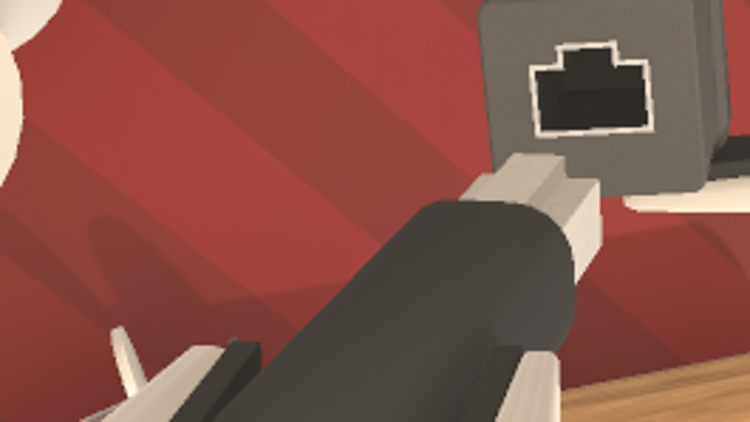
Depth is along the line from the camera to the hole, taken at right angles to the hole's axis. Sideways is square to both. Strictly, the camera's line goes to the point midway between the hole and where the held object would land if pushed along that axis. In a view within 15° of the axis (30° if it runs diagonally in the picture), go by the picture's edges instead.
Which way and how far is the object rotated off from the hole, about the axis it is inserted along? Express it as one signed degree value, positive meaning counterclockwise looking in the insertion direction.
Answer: -3°
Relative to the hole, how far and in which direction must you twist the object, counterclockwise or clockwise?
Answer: Twist it 3° counterclockwise.
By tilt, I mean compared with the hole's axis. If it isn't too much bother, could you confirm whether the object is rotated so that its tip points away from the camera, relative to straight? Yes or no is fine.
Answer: No
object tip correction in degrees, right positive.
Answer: -7
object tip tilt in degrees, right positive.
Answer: 7
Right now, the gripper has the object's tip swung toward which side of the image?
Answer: Right
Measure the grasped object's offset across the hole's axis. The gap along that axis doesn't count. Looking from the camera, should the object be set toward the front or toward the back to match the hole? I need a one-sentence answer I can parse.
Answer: It should be set toward the front.
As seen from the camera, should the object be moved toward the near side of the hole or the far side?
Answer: near
